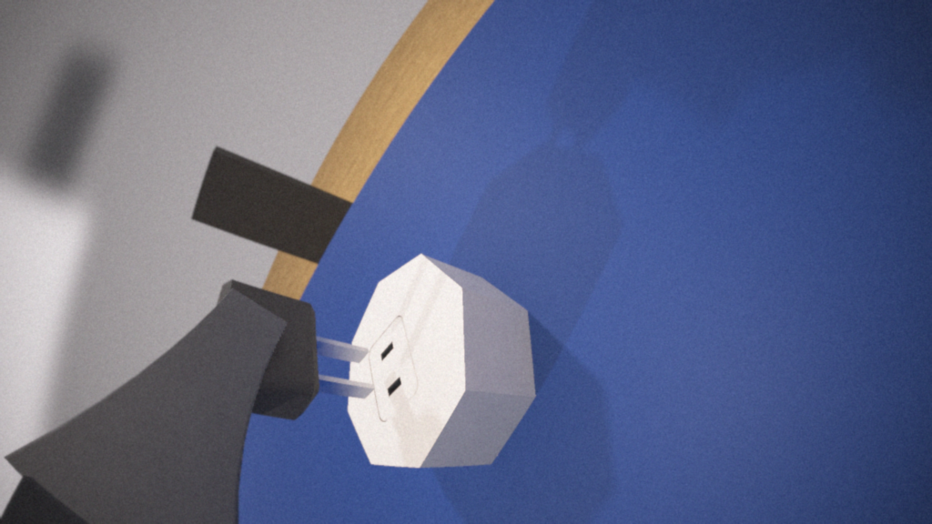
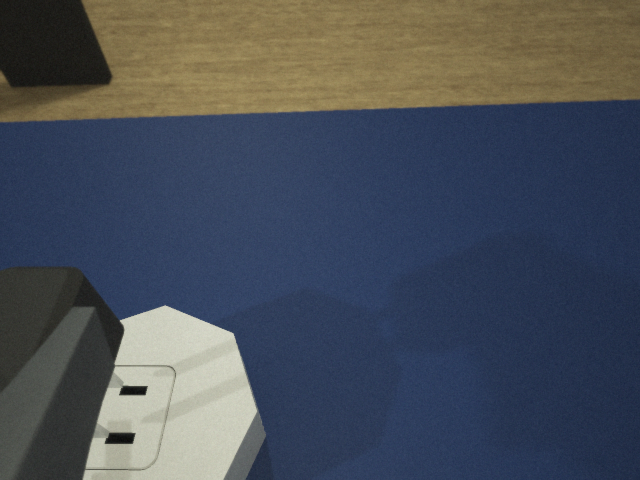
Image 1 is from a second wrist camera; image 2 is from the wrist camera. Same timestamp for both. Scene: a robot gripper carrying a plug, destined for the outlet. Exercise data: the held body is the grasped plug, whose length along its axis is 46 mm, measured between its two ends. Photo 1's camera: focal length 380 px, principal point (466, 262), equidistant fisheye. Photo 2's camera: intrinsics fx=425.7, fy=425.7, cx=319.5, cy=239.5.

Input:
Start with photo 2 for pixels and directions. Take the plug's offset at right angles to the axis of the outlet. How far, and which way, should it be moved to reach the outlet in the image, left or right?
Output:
3.6 mm right
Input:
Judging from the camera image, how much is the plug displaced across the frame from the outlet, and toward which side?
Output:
3.6 mm toward the left
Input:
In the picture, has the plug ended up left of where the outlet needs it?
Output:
Yes
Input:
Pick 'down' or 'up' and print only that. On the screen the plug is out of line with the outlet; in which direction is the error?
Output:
down
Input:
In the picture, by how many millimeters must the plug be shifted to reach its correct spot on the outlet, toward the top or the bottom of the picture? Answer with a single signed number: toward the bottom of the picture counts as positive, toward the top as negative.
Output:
-0.7 mm
